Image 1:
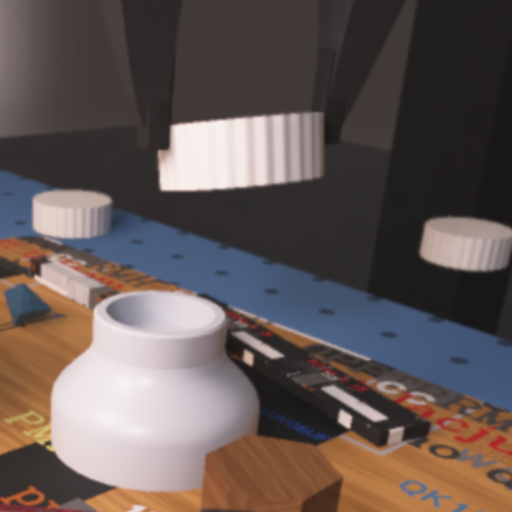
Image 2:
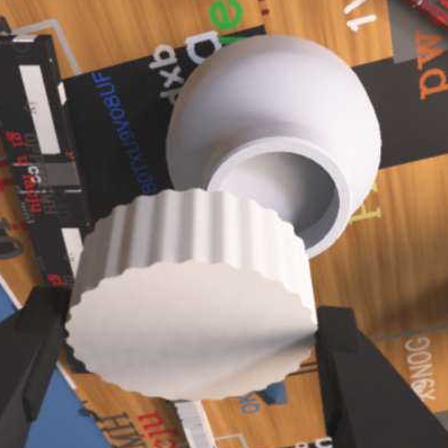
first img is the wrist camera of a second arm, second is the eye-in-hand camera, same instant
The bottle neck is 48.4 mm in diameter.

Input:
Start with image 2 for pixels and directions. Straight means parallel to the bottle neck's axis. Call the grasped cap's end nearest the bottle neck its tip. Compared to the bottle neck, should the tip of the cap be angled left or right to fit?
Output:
Right.
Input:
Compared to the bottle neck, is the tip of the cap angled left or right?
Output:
Left.
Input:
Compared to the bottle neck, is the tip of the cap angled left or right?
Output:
Left.
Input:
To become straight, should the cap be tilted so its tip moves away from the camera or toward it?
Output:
It should be tilted so its tip moves away from the camera.
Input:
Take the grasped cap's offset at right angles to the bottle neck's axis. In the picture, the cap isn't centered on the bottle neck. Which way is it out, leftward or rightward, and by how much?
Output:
Leftward, 22.3 mm
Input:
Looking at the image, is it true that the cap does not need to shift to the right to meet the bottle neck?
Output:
No
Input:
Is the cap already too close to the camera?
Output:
Yes
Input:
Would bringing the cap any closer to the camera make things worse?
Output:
Yes
